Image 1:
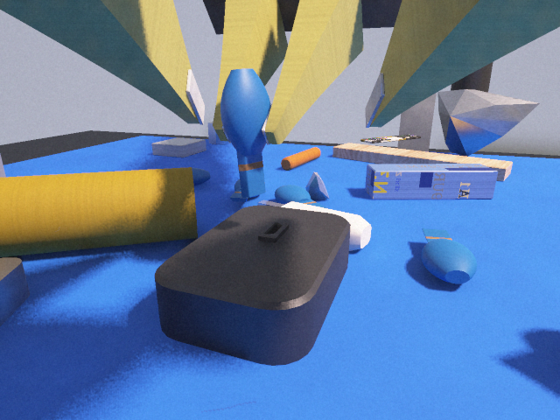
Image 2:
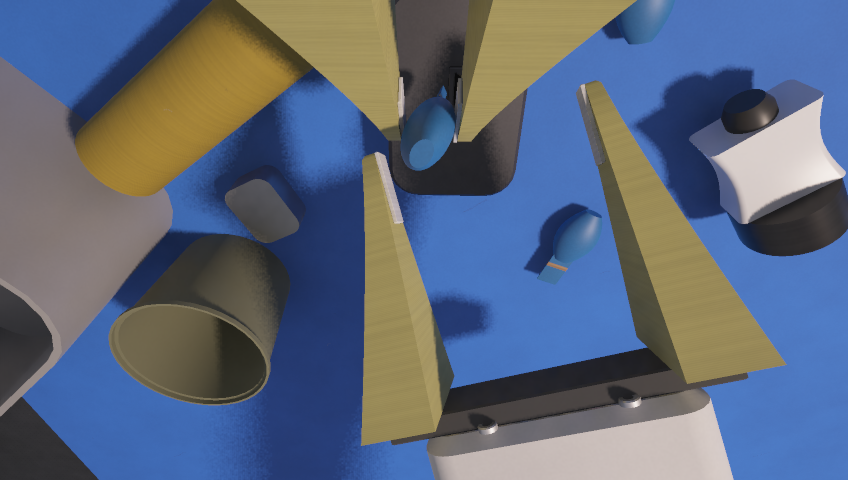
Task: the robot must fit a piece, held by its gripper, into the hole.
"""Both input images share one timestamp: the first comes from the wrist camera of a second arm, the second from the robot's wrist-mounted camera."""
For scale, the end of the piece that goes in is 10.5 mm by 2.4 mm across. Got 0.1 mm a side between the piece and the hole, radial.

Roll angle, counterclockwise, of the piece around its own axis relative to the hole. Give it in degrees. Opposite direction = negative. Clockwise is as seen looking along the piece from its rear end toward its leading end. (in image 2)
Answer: -27
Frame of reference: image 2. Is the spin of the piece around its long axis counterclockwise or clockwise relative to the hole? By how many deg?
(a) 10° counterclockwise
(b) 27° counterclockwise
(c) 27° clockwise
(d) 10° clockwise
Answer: c
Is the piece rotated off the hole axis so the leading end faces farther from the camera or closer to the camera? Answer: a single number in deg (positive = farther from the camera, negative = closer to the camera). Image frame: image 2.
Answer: 2
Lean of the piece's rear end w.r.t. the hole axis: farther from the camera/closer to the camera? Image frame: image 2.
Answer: closer
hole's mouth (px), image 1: [274, 228]
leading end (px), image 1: [255, 194]
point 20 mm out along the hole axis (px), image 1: [273, 173]
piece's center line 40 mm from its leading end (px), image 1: [242, 74]
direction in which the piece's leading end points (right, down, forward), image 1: [0.09, 0.96, 0.27]
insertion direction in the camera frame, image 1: [0.00, 0.94, 0.33]
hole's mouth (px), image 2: [458, 90]
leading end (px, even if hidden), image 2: [438, 101]
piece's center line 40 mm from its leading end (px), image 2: [422, 151]
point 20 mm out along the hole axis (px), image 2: [461, 110]
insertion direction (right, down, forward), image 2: [0.02, -0.58, 0.81]
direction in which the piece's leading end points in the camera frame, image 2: [0.12, -0.56, 0.82]
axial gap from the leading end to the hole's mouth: 11.9 mm
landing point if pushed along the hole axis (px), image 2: [437, 89]
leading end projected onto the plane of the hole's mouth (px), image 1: [256, 226]
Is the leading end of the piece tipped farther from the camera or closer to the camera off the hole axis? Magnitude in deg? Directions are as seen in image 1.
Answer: closer, 4°
